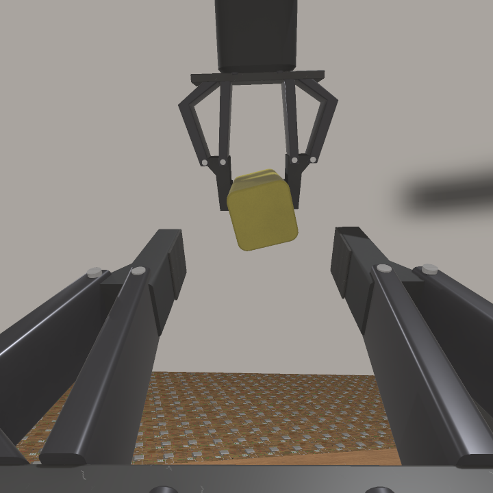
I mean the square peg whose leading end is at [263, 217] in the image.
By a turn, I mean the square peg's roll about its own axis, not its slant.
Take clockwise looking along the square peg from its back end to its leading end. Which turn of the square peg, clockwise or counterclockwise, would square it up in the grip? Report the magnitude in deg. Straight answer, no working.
13° counterclockwise
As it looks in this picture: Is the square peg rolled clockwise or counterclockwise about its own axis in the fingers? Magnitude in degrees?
13° counterclockwise
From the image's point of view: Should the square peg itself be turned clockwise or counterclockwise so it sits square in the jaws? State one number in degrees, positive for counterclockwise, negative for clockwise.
-13
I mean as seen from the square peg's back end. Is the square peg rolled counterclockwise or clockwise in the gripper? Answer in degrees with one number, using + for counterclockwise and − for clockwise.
-13
